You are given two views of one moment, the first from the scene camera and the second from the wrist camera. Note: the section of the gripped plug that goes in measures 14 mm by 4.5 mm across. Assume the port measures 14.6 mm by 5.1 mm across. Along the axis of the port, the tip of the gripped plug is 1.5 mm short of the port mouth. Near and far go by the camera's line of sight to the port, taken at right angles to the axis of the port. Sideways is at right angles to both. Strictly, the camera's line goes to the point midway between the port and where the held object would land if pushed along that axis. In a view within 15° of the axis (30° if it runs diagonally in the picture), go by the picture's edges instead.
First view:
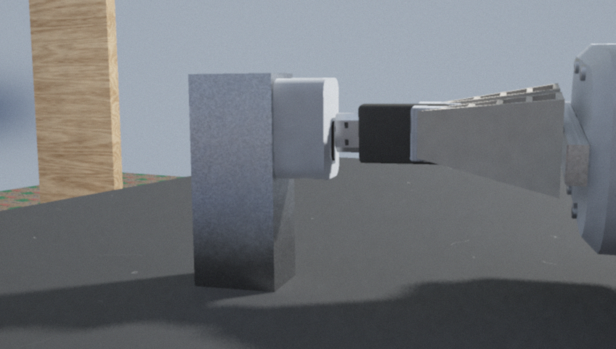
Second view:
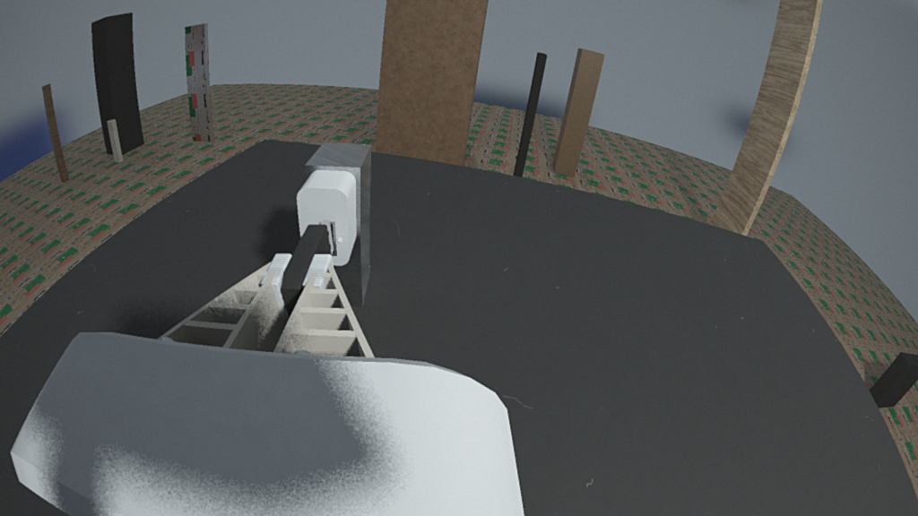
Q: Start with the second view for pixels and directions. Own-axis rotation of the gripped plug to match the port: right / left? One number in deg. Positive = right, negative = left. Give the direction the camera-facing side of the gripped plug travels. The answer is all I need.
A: +4
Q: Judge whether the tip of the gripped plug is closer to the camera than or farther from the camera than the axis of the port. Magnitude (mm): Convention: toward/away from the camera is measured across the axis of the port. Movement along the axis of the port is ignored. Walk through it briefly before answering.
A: The second view: leading end at (326, 234), port at (327, 238)
The first view: leading end at (336, 132), port at (332, 141)
Let g be the gap along the axis, d the offset away from the second view's camera, and s the offset to the right in the second view
s ≈ -1.2 mm
In the second view it looks -1.4 mm out along the axis: 0.58 g + 0.82 d + 0.01 s = -1.4
In the first view it looks 1.3 mm out along the axis: 0.97 g - 0.08 d + 0.25 s = 1.3
Solving: g = 1.4 mm, d = -2.7 mm
Answer: closer, 2.7 mm
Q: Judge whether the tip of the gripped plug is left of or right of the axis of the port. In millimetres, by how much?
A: left, 1.2 mm
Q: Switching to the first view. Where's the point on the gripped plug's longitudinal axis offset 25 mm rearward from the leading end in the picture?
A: (405, 133)
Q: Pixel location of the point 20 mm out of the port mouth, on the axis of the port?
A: (387, 141)
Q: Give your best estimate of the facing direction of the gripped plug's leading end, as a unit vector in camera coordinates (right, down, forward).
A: [-0.96, -0.03, 0.29]
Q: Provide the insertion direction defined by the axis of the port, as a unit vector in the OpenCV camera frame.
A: [-0.96, -0.03, 0.29]
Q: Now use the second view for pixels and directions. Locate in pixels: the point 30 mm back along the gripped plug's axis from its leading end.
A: (307, 280)
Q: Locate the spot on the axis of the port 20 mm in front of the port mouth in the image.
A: (315, 267)
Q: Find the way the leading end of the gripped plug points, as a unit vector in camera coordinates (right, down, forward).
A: [-0.06, -0.57, 0.82]
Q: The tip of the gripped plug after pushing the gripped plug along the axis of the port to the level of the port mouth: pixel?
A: (327, 232)
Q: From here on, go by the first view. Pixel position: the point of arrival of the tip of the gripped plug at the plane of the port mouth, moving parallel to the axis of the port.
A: (332, 132)
